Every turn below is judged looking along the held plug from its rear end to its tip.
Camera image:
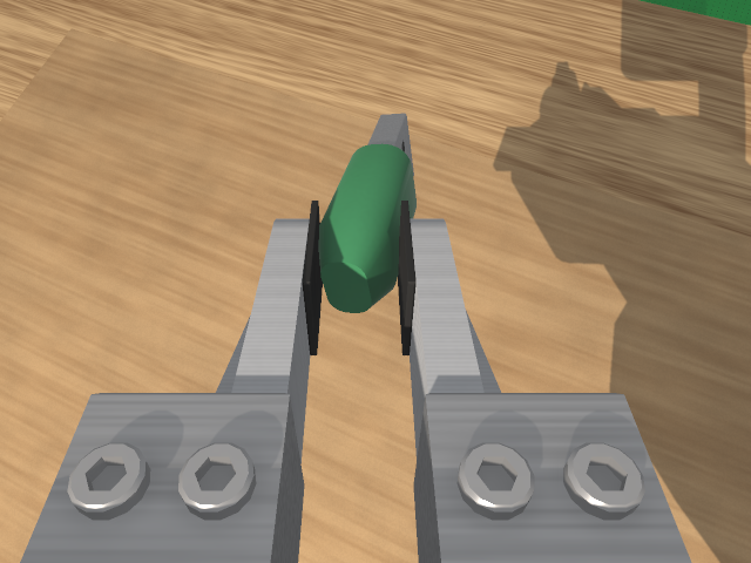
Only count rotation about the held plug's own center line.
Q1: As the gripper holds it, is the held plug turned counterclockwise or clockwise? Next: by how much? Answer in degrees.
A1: Counterclockwise, 9.9°
